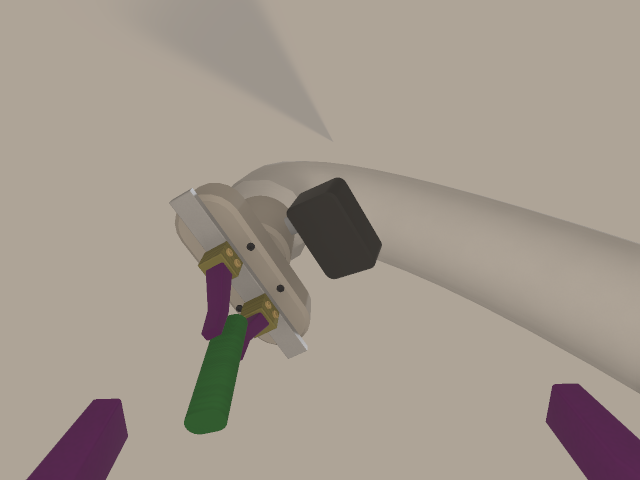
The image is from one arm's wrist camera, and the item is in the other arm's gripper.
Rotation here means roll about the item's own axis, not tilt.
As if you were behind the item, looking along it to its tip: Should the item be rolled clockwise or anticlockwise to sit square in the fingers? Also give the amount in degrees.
16.1 deg clockwise

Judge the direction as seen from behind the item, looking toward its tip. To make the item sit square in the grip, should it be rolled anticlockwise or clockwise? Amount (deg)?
16.1 deg clockwise

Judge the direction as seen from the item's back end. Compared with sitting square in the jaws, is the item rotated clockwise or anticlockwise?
anticlockwise
